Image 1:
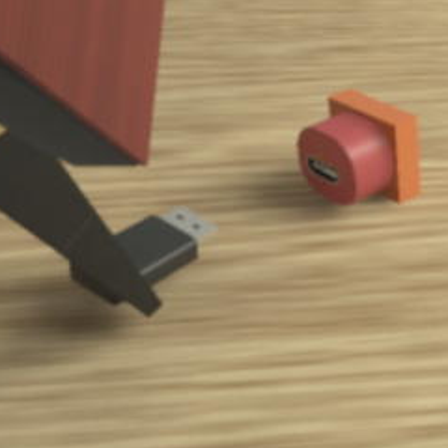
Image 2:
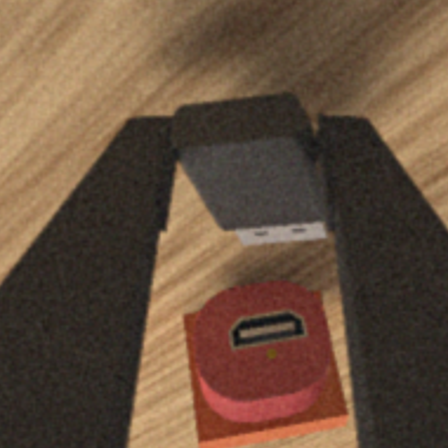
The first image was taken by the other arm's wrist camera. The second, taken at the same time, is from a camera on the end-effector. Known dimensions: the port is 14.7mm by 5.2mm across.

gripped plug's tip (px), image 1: (199, 221)
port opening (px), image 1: (322, 170)
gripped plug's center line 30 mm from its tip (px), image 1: (112, 272)
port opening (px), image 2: (267, 328)
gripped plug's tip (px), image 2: (284, 229)
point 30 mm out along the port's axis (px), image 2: (266, 267)
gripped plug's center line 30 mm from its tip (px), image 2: (245, 142)
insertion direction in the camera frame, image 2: [0.01, 0.61, 0.79]
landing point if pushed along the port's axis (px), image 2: (282, 321)
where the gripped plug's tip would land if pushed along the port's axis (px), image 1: (316, 169)

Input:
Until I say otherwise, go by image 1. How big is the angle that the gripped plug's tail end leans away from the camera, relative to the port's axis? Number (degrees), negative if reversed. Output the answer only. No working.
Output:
-10

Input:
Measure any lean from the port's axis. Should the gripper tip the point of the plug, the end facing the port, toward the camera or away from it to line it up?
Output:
Toward the camera

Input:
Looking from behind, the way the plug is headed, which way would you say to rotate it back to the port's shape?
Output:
Counterclockwise.

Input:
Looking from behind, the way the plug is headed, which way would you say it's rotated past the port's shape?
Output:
Clockwise.

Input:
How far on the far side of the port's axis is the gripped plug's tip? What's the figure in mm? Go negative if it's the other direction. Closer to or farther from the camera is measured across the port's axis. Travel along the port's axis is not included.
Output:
3
